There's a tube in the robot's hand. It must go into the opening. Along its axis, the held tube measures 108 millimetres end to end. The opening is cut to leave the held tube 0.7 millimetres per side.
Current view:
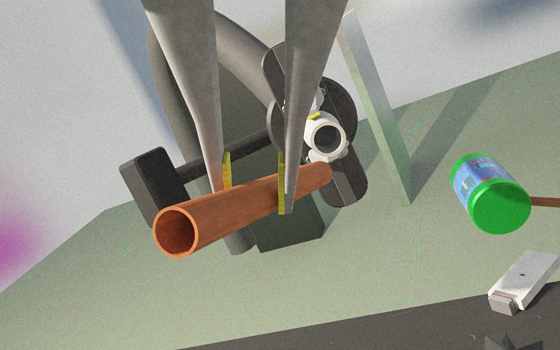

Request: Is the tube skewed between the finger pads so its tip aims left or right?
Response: right
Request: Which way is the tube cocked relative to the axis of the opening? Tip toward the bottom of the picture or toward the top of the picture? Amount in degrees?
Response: down, 3°
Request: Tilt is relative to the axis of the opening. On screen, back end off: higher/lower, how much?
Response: Higher, 3°
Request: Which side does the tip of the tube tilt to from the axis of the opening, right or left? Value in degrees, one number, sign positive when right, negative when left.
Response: 19
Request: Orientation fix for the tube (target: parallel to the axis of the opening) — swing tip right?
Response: no
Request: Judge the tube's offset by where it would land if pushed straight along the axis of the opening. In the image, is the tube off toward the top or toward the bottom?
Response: Bottom
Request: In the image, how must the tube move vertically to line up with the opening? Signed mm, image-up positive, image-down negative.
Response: +14 mm
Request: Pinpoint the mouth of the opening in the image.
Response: [328, 139]
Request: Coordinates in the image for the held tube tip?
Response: [320, 173]
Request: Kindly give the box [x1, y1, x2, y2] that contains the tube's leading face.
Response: [307, 160, 332, 186]
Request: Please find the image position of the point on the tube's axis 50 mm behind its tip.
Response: [277, 190]
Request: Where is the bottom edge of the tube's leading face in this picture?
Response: [319, 186]
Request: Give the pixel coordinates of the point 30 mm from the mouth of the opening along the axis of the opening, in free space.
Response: [334, 147]
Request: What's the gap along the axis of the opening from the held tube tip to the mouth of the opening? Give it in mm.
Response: Can't tell exactly from nearly end-on: probably 0 to 15 mm. A look from the side would settle it.
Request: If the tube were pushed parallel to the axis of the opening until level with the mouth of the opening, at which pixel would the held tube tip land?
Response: [319, 172]
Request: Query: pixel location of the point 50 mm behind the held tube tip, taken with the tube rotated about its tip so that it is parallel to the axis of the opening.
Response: [329, 199]
